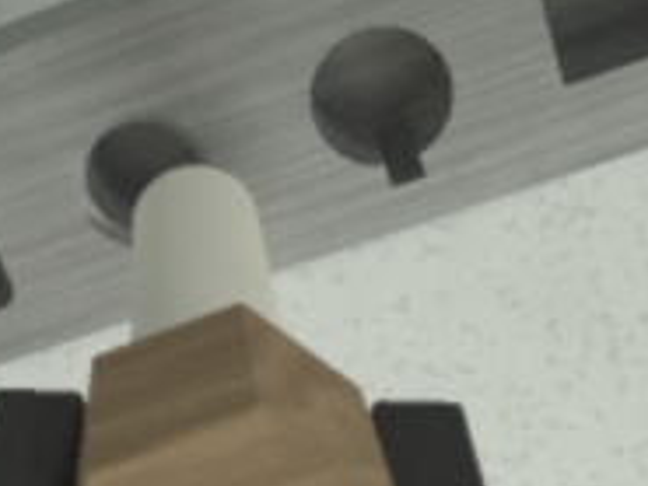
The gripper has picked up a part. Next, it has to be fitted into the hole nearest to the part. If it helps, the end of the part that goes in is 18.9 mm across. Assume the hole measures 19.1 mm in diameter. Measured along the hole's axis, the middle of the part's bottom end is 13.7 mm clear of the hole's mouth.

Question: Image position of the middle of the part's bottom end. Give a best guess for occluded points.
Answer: [195, 225]

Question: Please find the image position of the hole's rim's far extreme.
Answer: [132, 235]

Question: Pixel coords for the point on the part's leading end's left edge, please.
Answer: [134, 214]

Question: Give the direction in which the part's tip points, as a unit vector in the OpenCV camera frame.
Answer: [-0.08, -0.45, 0.89]

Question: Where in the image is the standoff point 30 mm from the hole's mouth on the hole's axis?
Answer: [123, 254]

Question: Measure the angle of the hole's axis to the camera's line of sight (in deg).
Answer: 20

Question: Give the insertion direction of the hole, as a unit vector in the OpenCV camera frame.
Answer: [0.00, -0.46, 0.89]

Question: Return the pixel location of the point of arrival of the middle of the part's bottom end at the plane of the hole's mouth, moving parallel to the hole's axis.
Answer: [200, 194]

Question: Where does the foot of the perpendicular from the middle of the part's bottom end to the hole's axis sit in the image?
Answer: [134, 212]

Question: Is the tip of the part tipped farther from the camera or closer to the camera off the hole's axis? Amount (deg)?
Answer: 1° farther

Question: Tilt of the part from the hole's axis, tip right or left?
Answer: Left

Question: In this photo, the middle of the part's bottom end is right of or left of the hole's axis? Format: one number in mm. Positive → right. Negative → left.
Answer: 9.4

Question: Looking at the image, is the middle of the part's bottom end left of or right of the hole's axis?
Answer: Right
